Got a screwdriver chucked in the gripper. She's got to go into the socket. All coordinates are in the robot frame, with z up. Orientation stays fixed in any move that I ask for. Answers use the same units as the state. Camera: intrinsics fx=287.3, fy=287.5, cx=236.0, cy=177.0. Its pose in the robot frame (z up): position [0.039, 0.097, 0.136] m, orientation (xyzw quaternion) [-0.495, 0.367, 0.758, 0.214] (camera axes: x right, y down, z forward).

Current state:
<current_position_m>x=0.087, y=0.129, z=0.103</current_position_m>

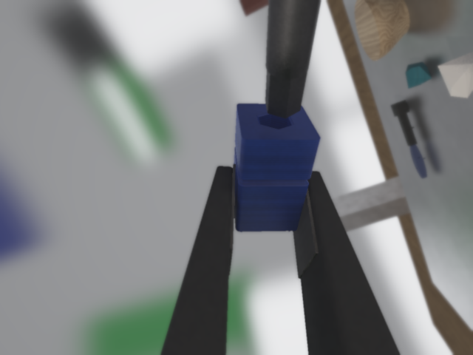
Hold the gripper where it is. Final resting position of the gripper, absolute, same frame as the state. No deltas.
x=0.087, y=0.129, z=0.103
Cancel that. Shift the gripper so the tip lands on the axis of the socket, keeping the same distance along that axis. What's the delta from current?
x=0.000, y=0.003, z=0.000
